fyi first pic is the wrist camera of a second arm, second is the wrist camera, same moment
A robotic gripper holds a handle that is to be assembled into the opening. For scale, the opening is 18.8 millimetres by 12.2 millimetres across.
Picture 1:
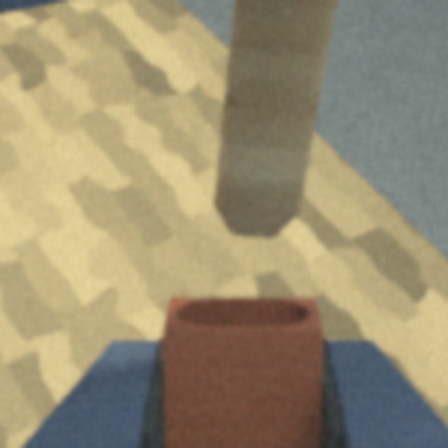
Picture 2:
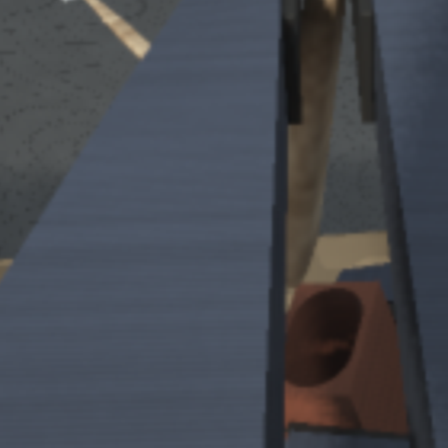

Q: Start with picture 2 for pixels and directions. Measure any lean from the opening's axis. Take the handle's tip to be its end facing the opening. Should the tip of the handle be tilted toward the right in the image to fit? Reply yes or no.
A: yes
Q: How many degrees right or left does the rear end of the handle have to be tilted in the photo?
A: 22° left.
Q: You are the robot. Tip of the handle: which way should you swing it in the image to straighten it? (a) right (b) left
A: a
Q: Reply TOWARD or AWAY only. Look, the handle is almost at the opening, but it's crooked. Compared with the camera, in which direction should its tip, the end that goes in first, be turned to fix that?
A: TOWARD
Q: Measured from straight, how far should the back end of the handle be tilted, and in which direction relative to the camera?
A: 8°, away from the camera
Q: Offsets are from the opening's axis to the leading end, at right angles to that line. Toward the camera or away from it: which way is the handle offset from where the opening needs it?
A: Away
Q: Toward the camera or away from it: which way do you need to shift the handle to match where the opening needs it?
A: Toward
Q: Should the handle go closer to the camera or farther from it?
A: Closer
